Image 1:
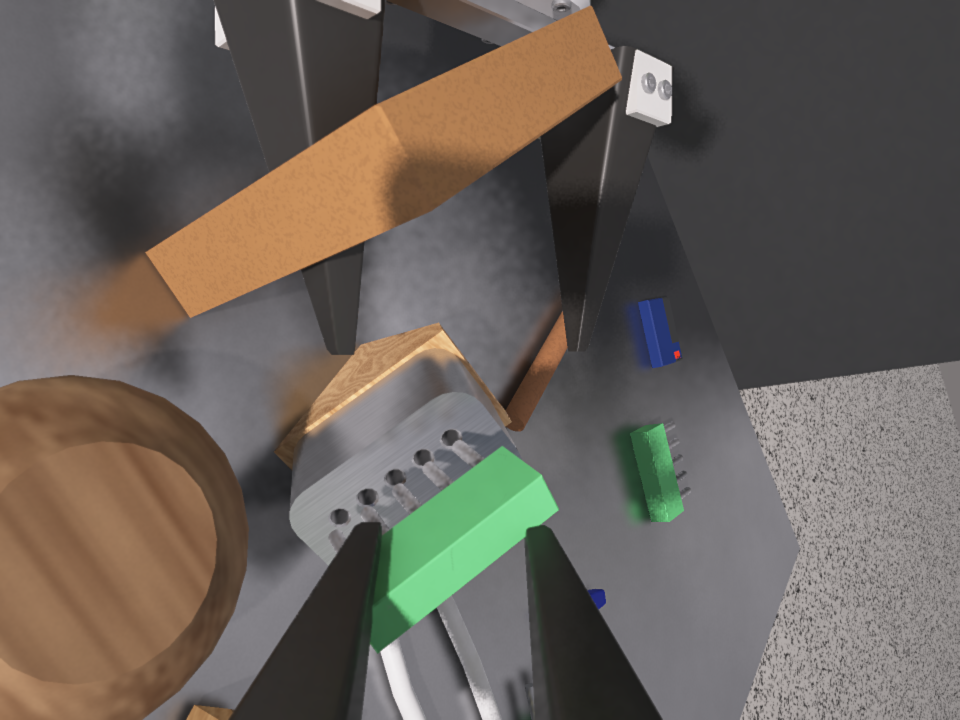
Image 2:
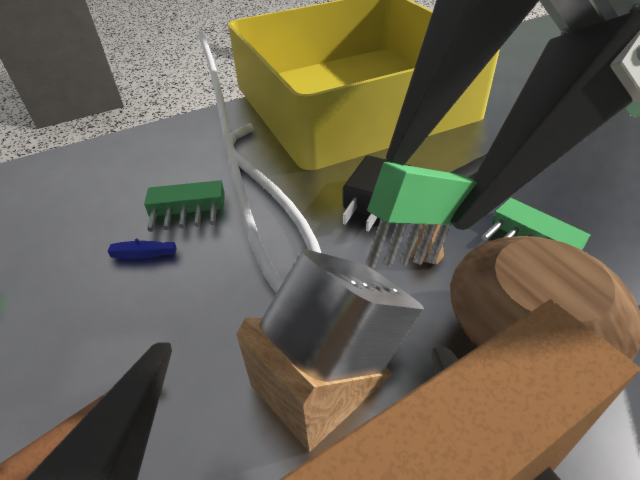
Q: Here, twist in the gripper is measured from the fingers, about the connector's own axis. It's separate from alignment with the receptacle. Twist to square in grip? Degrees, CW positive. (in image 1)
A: +29°

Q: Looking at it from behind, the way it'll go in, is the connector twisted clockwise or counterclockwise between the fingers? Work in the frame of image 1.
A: counterclockwise

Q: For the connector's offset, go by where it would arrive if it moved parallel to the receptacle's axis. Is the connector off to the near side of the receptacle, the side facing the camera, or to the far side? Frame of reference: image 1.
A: near

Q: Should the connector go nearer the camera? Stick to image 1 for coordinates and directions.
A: No

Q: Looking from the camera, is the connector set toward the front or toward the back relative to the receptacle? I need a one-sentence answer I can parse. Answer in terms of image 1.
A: It is set toward the front.

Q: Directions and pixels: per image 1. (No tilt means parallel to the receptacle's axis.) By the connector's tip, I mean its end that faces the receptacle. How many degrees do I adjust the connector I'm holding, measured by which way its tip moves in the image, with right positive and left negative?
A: 16°

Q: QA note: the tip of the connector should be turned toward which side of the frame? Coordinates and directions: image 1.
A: Right

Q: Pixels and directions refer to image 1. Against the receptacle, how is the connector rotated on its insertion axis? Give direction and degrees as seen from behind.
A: Clockwise 8°

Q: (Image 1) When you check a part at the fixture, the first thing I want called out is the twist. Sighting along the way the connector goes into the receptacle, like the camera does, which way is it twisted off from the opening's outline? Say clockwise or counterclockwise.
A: clockwise

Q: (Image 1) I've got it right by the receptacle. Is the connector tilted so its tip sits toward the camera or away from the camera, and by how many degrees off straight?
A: Tip away from the camera, 3°

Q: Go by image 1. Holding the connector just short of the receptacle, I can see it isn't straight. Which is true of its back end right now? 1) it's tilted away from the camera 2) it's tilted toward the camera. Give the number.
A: 2

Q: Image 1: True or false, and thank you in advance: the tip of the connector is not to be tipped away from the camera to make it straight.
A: True
